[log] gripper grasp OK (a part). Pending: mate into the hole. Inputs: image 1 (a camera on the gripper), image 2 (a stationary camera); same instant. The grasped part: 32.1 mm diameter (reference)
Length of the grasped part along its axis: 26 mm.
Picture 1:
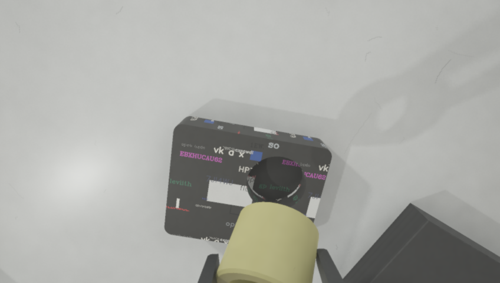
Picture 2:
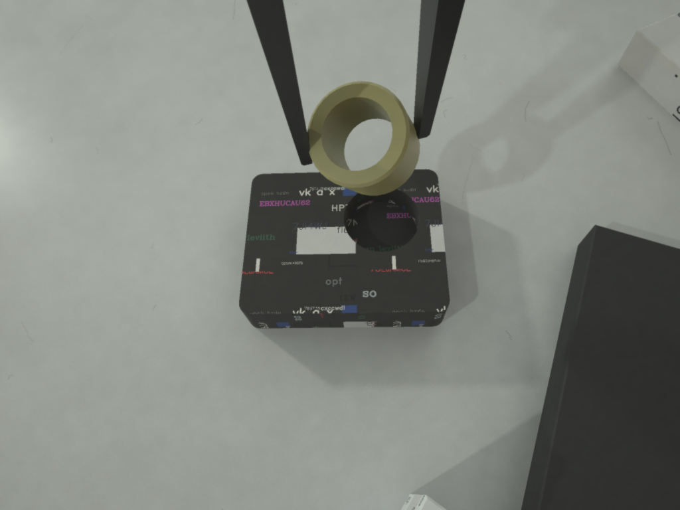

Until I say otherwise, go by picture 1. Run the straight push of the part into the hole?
No. Swing the part's rear end 21 deg to the right and 22 deg toward the viewer, pivoting on its leading end. Move the part 2.2 mm to the right and 3.0 mm away from the viewer. Then push it straight in.
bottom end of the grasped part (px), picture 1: [277, 228]
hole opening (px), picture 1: [276, 184]
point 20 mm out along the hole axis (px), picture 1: [279, 203]
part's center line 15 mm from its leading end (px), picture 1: [268, 263]
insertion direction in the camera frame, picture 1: [0.01, -0.30, 0.95]
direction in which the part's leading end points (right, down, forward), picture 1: [0.30, -0.64, 0.70]
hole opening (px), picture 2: [381, 217]
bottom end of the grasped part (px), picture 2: [374, 150]
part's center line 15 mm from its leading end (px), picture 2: [364, 141]
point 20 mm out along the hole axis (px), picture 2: [382, 192]
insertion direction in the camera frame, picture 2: [0.06, 0.44, 0.90]
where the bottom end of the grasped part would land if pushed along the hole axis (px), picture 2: [374, 213]
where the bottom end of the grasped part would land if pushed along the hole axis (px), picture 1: [271, 180]
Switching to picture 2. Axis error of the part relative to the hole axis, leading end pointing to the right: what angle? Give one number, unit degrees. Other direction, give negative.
+12
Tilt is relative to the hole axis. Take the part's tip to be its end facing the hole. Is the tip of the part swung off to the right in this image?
Yes.
